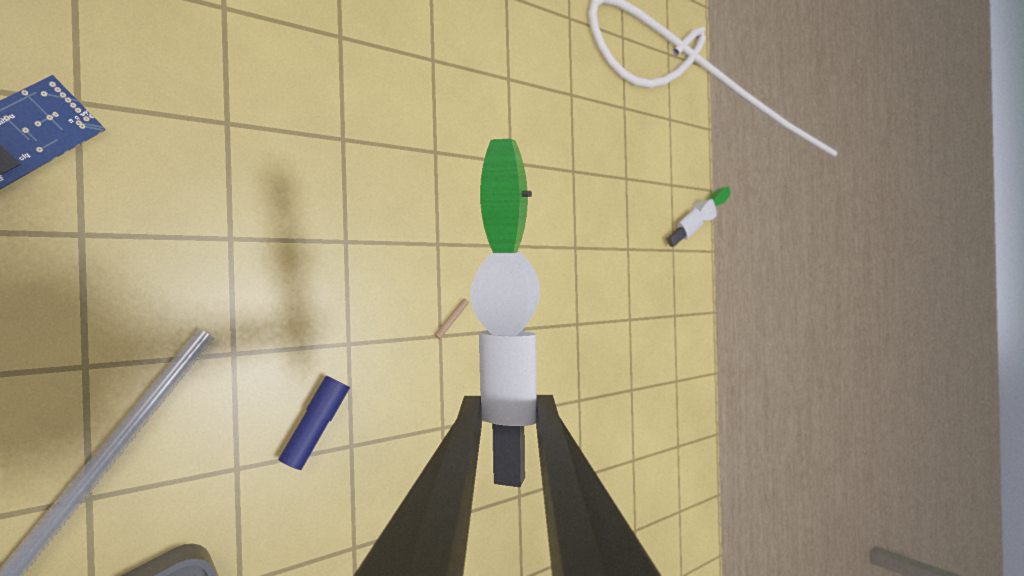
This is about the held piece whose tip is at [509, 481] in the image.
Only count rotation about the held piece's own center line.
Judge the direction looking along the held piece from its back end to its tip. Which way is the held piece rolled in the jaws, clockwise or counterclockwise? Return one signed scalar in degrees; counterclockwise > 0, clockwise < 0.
-16

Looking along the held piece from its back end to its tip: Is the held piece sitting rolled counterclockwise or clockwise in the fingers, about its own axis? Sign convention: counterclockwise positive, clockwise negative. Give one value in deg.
-16

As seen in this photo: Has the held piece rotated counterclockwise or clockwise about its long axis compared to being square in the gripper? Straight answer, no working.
Clockwise
